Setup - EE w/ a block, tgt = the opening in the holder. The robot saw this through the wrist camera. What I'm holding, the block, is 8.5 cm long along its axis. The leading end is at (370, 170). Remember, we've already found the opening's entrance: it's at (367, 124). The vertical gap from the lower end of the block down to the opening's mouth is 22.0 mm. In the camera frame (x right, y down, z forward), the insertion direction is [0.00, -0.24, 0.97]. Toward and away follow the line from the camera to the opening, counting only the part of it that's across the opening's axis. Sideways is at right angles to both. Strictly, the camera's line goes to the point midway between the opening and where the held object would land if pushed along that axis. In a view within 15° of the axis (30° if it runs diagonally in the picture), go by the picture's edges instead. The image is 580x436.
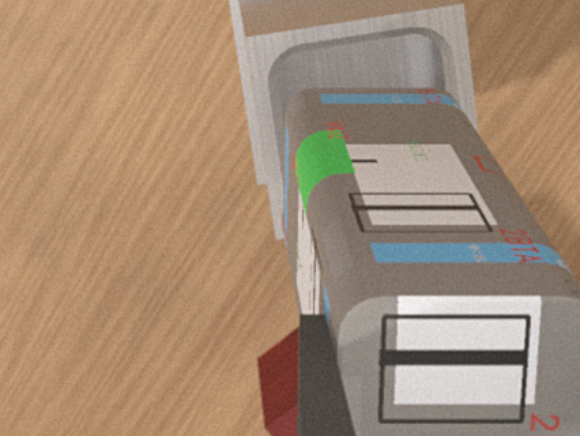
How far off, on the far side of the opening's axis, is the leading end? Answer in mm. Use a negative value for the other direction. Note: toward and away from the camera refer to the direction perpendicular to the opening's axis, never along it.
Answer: 0.3
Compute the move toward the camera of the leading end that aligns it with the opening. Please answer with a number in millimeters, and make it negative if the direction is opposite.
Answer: 0.3
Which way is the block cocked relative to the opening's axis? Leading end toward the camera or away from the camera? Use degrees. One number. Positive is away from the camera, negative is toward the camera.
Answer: 0.0
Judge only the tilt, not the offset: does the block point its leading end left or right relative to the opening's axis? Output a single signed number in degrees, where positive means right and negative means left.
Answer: 0.0
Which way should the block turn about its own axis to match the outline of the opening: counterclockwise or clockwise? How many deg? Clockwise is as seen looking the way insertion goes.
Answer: 9.0 deg counterclockwise
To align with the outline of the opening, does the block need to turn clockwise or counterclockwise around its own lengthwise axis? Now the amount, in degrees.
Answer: 9.0 deg counterclockwise
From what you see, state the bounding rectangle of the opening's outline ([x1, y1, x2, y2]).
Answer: [274, 32, 459, 213]
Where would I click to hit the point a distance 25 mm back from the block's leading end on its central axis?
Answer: (391, 224)
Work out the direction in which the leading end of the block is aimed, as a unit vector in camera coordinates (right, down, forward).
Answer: [0.00, -0.24, 0.97]
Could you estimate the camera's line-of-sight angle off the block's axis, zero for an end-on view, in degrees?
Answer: 21.7
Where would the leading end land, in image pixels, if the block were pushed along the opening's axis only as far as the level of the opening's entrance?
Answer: (354, 131)
